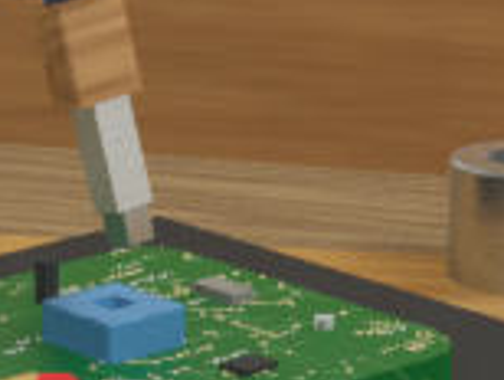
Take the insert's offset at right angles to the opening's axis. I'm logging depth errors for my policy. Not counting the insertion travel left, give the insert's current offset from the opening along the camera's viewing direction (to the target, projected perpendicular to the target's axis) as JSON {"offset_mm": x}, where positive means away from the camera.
{"offset_mm": -3.3}
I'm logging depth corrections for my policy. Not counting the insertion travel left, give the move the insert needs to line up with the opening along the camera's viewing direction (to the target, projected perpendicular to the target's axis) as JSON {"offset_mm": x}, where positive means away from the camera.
{"offset_mm": 3.3}
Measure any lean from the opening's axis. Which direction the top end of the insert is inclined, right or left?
It is inclined to the left.
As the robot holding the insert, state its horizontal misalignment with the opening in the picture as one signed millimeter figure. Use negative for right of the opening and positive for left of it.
-3.1 mm
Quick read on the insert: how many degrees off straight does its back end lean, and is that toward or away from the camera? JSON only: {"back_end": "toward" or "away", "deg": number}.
{"back_end": "away", "deg": 7}
